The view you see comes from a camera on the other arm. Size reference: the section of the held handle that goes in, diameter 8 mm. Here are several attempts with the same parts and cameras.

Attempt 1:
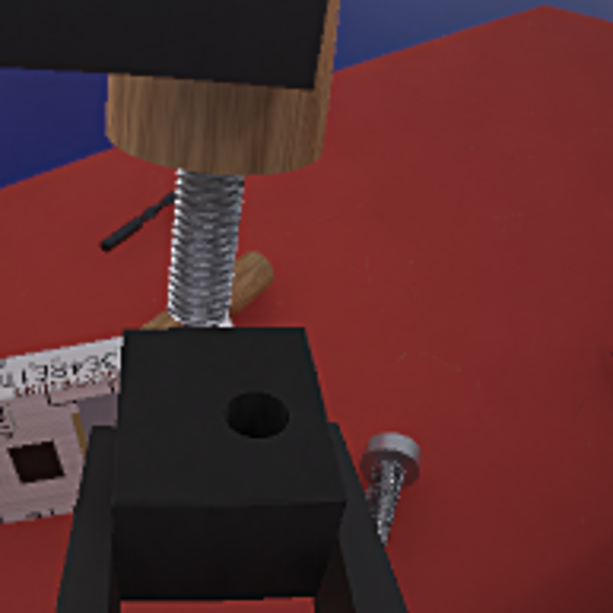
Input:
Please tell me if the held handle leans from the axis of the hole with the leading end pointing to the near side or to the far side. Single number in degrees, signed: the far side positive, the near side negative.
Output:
-5
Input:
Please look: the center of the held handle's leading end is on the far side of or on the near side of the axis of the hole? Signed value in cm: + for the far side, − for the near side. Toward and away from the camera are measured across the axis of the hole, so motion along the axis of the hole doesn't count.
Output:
-0.13
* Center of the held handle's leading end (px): (198, 311)
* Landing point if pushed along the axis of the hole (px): (193, 416)

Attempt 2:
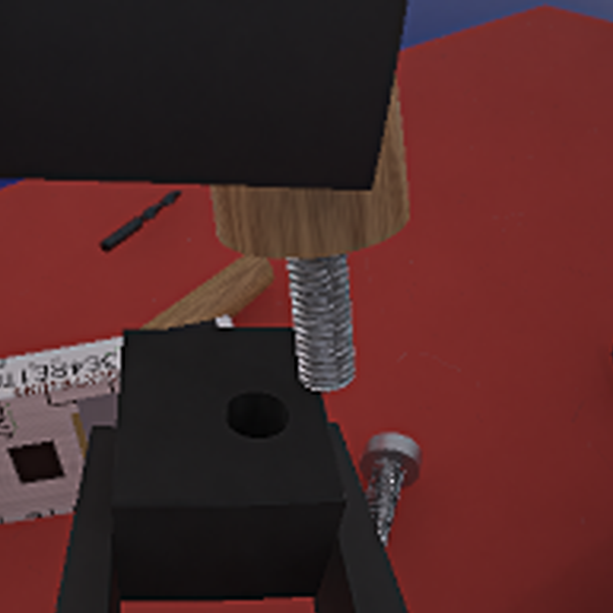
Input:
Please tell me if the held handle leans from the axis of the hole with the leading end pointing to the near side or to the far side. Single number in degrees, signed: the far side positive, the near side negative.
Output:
-9
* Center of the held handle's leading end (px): (327, 377)
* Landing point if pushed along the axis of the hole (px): (320, 413)

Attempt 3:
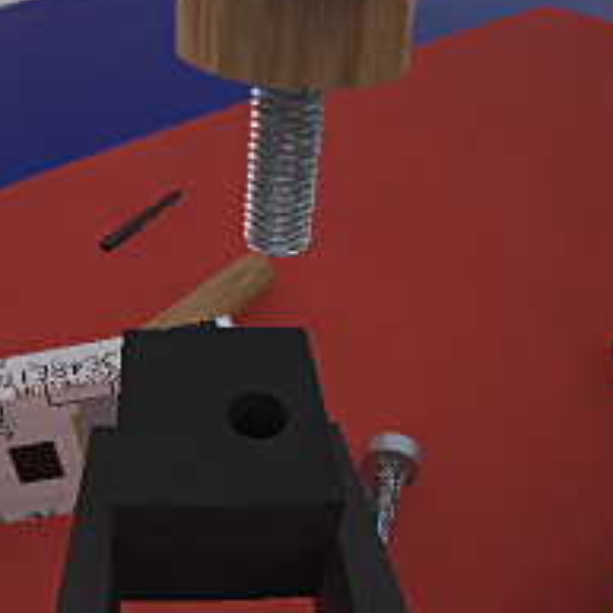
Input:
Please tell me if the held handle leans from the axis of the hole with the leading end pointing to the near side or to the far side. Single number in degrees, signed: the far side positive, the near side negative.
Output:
0
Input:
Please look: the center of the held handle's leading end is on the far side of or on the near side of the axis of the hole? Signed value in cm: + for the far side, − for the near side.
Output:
0.00
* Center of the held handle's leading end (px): (276, 240)
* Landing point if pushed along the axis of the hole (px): (256, 414)

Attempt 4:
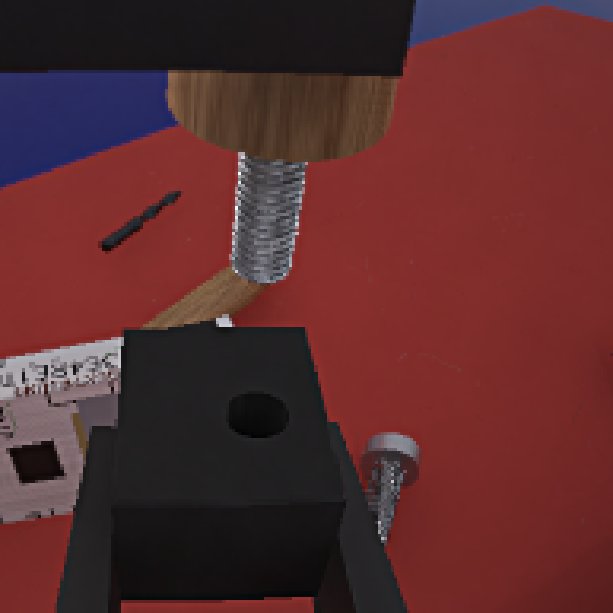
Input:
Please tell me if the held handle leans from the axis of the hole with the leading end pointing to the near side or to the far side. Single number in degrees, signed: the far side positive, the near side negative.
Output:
7
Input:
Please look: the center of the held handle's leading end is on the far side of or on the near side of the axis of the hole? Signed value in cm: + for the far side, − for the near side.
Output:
0.32
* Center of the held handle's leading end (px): (260, 264)
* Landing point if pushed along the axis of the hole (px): (247, 398)

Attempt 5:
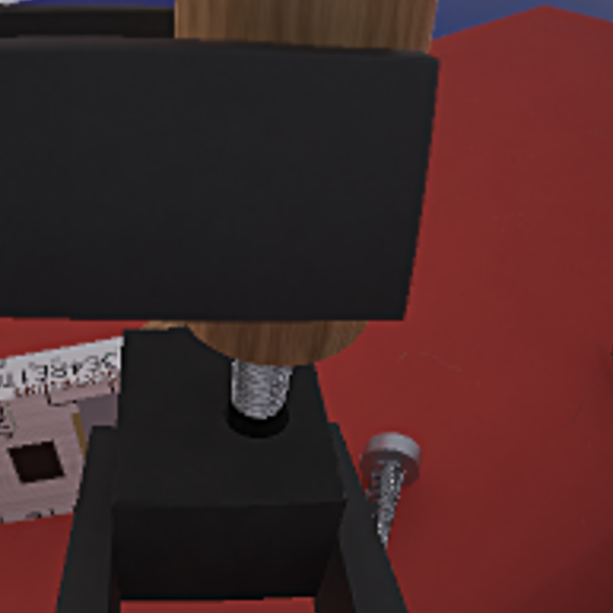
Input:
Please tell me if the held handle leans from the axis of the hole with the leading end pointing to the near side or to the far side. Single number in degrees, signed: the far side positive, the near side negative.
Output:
11
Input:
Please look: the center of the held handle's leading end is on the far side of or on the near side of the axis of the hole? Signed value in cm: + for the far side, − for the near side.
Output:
0.16
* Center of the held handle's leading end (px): (257, 396)
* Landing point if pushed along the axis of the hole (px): (256, 406)
